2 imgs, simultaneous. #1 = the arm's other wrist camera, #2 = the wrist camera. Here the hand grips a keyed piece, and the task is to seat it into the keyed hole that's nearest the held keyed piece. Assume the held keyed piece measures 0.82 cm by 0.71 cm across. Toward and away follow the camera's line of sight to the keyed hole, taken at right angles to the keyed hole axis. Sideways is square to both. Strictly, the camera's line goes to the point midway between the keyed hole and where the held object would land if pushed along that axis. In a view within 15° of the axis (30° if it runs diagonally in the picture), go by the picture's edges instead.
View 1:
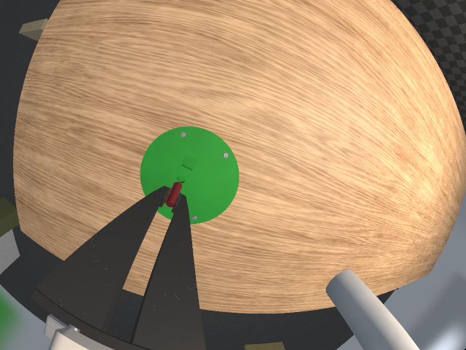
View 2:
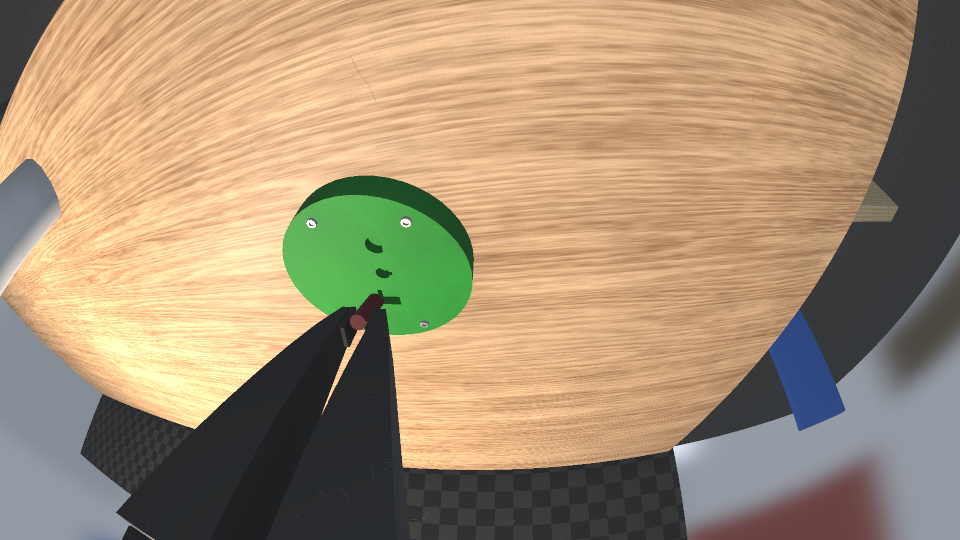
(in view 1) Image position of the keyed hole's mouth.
(181, 179)
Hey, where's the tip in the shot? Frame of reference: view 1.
(178, 184)
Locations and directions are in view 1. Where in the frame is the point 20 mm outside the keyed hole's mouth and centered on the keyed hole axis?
(178, 185)
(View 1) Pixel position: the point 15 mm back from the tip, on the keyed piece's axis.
(173, 196)
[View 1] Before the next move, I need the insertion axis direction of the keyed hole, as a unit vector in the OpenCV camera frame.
[-0.13, -0.22, 0.97]
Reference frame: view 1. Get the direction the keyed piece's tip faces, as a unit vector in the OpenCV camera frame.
[0.10, -0.61, 0.79]
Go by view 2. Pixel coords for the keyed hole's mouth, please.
(382, 273)
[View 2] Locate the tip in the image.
(375, 300)
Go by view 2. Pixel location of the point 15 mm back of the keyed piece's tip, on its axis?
(364, 313)
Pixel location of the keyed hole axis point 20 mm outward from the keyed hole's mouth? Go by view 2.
(373, 304)
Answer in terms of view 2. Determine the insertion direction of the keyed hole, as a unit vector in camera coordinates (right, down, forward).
[0.03, -0.72, 0.70]
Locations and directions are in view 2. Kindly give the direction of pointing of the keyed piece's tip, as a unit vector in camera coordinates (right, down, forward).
[0.03, -0.30, 0.95]
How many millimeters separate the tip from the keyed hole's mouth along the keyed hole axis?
17.6 mm
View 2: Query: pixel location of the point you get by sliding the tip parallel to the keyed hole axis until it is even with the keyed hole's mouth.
(382, 273)
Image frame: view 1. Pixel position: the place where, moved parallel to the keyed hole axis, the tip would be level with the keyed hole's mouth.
(181, 179)
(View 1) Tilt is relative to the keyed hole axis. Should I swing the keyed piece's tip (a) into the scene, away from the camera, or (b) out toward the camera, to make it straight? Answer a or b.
a
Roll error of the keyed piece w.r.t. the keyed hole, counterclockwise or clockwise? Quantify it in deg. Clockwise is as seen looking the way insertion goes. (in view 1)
1 deg clockwise
